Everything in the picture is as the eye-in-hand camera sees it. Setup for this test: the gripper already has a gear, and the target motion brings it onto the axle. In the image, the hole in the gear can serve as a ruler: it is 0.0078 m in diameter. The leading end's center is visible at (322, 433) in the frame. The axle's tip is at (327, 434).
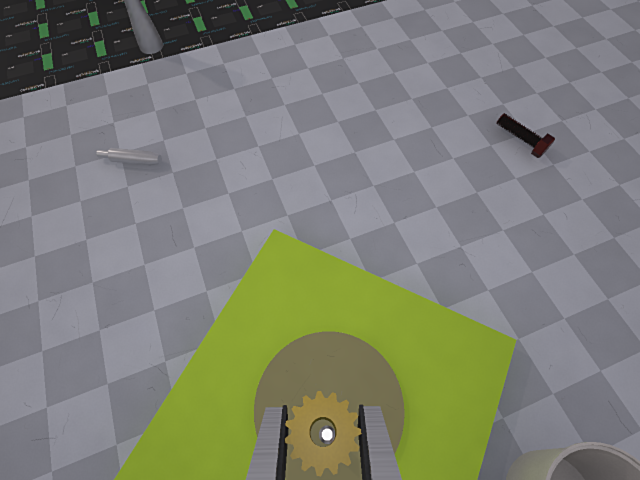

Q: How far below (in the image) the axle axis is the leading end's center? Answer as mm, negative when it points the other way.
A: 0.0
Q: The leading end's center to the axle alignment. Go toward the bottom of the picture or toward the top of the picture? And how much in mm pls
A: 0.0 mm
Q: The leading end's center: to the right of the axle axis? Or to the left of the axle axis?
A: Left
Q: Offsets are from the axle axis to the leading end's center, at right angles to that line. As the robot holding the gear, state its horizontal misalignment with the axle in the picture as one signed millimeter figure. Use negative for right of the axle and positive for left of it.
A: +1.6 mm
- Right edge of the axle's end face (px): (332, 434)
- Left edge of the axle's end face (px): (322, 434)
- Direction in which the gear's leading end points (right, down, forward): [0.00, 0.46, 0.89]
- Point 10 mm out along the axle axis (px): (327, 434)
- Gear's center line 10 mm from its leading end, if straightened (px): (322, 432)
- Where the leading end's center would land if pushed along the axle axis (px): (322, 434)
